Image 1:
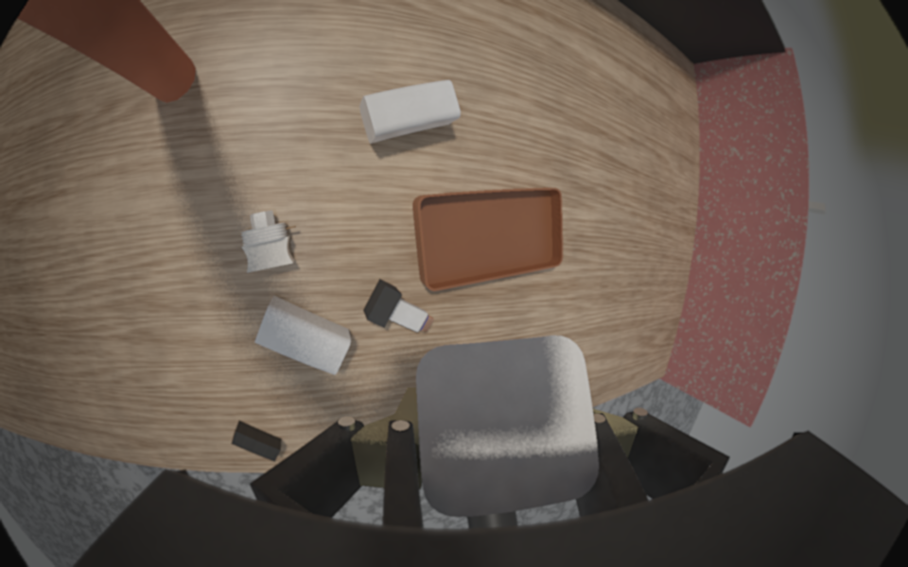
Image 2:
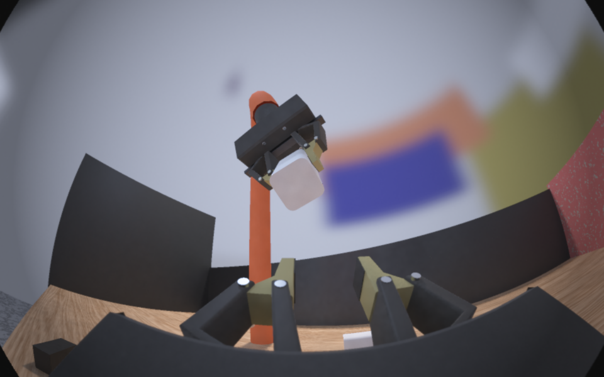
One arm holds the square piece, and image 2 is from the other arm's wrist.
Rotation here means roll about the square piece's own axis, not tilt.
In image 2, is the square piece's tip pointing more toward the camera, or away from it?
Toward
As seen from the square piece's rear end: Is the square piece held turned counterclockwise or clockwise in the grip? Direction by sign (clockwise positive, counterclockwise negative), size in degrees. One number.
-4
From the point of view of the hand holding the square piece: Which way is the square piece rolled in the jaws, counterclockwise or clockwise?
Counterclockwise
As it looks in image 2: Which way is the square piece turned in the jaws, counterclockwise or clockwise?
Clockwise
